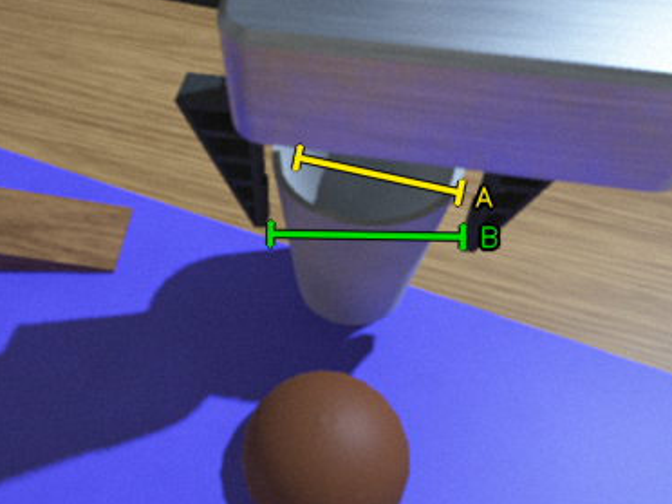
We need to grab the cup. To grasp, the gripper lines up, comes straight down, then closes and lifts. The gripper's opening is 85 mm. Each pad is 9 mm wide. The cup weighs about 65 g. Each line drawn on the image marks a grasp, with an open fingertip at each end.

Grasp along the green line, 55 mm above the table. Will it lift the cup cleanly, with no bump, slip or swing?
Yes.
